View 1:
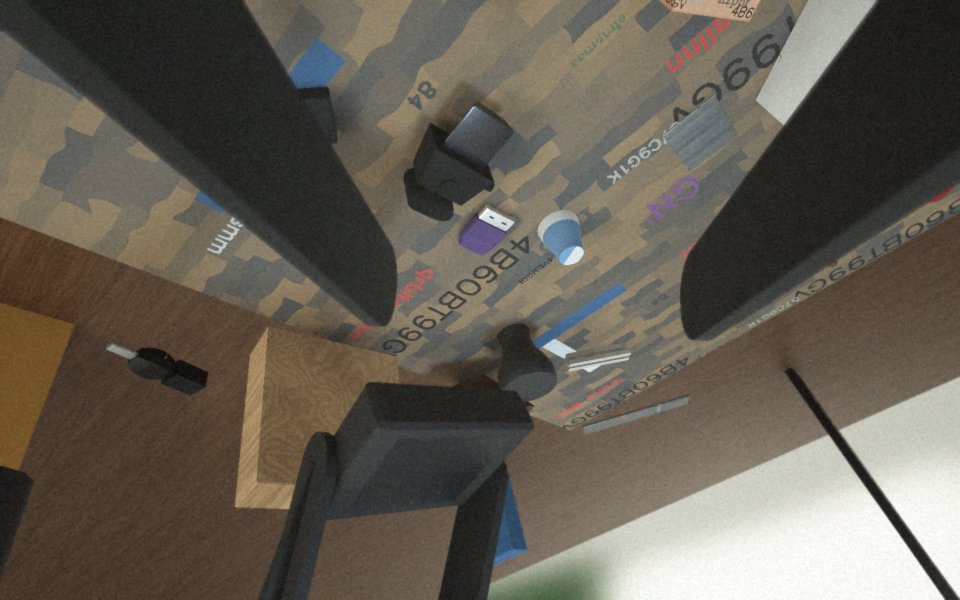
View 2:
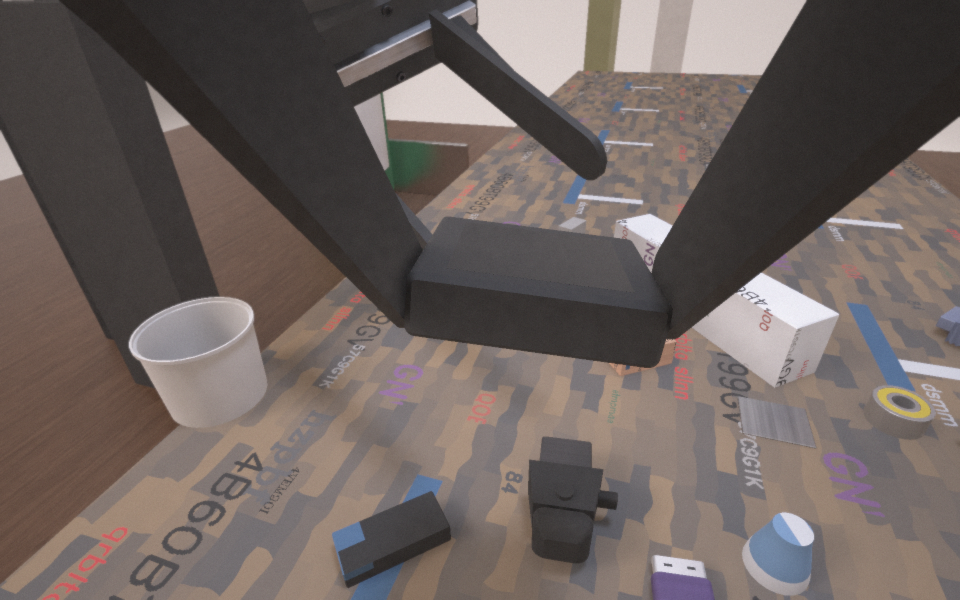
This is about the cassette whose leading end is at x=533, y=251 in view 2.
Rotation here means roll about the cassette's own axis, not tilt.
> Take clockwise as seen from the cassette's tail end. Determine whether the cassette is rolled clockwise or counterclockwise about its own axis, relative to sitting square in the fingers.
Clockwise

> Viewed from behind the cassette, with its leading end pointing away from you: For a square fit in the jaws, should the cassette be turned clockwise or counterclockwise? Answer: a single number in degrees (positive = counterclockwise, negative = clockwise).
+6.6

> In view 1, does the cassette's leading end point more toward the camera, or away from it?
Toward

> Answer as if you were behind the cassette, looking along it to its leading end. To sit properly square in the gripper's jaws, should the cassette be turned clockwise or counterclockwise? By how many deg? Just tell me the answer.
Counterclockwise, 6.6°

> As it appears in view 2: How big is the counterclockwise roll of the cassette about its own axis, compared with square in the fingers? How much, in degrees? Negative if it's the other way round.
-6.6
